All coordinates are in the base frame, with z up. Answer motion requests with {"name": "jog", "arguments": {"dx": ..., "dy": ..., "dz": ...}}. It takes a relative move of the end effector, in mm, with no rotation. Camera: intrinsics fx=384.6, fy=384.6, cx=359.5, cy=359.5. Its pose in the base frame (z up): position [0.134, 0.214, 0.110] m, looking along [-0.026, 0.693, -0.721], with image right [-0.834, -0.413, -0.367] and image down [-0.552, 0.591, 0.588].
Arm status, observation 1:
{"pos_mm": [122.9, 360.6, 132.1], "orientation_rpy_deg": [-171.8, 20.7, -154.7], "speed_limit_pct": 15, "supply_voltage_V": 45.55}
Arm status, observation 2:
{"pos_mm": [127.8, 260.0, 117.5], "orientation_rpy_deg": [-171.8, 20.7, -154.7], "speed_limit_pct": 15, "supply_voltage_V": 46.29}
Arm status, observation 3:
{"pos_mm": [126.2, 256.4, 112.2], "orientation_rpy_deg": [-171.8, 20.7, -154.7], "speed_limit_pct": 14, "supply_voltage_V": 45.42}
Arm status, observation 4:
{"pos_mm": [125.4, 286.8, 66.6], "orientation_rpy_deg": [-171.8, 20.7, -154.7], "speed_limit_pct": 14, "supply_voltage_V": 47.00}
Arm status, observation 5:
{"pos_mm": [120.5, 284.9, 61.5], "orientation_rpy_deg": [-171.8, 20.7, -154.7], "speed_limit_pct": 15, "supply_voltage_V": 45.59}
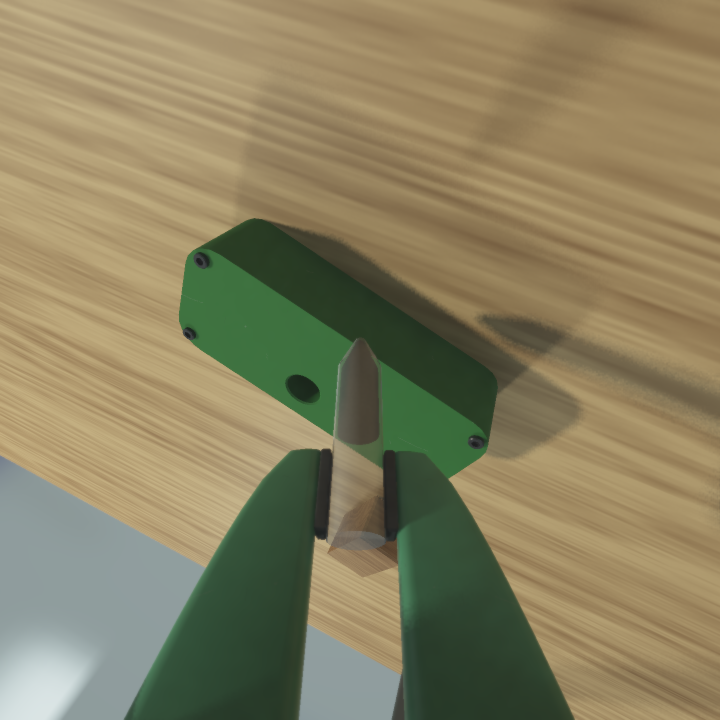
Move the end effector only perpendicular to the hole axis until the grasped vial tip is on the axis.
{"name": "jog", "arguments": {"dx": 7.2, "dy": 35.2, "dz": 0.0}}
